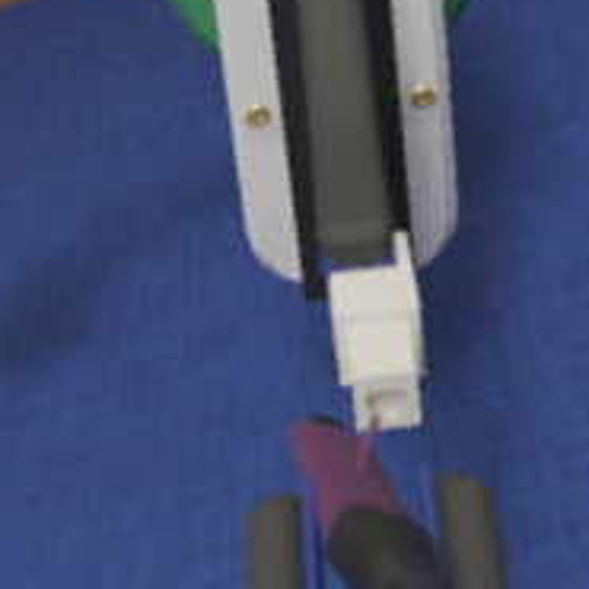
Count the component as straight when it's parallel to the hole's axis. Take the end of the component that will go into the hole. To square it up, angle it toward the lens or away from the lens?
Toward the lens
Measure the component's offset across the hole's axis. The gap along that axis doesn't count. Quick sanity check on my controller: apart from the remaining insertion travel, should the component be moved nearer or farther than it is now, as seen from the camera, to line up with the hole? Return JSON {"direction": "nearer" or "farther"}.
{"direction": "nearer"}
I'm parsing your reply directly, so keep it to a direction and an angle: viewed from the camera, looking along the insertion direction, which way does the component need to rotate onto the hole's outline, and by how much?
counterclockwise 28.4°
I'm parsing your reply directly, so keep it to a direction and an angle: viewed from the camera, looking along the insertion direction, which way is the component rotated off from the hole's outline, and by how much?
clockwise 28.4°
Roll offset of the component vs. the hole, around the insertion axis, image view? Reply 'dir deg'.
cw 28.4
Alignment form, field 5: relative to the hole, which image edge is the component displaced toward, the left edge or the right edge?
Left edge
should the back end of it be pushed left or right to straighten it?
left
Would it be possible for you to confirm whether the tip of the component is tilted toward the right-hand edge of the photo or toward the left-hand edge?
It is tilted toward the left-hand edge.
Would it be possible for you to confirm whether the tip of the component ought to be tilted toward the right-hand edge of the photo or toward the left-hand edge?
It ought to be tilted toward the right-hand edge.
